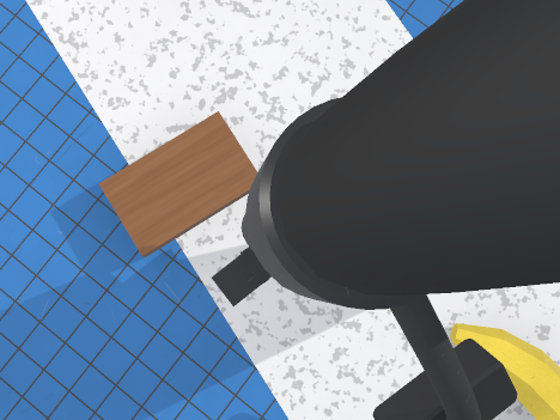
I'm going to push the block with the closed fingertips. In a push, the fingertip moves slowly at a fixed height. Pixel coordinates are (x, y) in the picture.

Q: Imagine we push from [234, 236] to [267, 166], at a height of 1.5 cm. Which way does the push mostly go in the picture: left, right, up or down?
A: up

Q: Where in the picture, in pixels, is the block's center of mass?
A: [181, 185]

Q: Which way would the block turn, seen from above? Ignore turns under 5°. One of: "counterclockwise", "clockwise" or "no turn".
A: counterclockwise
